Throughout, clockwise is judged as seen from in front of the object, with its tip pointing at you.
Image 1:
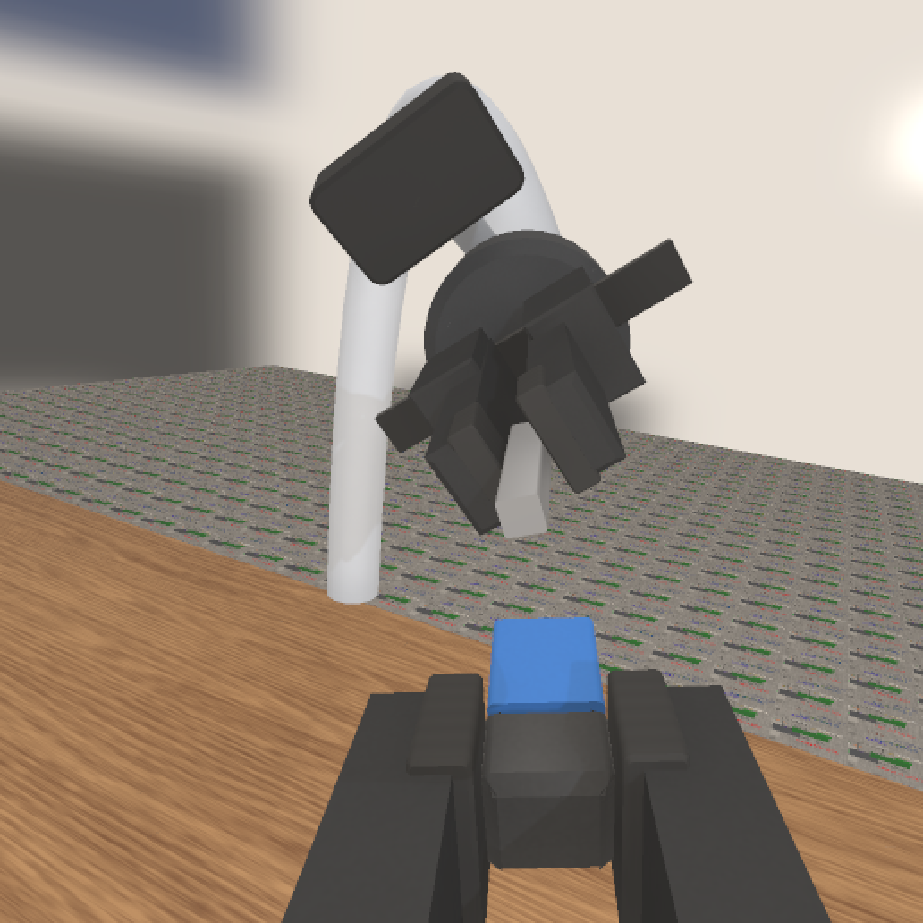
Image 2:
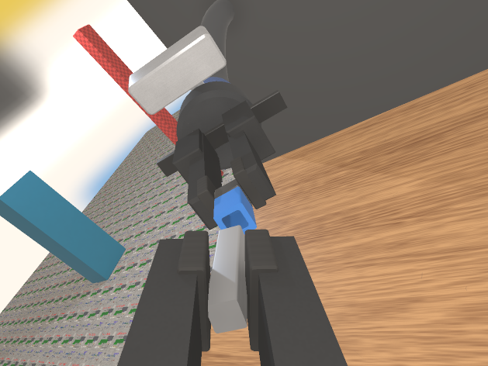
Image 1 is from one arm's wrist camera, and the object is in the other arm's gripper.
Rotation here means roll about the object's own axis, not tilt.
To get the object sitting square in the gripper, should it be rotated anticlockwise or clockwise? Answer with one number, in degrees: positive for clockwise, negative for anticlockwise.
-18

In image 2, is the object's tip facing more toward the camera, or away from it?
Away
